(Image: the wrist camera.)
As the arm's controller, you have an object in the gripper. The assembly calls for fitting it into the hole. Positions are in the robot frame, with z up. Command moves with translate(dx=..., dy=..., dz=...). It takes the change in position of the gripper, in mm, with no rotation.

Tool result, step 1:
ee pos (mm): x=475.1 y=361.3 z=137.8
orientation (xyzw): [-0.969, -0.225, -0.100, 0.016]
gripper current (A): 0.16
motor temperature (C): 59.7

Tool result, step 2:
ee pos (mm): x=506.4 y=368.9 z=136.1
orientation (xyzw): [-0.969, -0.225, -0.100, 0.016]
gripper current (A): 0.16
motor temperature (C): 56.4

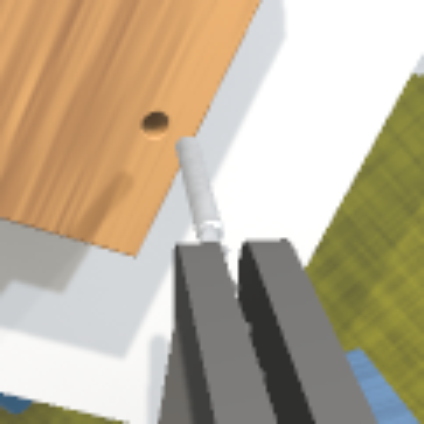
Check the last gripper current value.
0.16 A
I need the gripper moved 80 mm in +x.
translate(dx=80.0, dy=0.0, dz=0.0)
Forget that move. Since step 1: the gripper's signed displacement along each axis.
x=31.3 y=7.6 z=-1.7
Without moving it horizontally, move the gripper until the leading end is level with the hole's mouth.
translate(dx=0.0, dy=0.0, dz=-11.4)
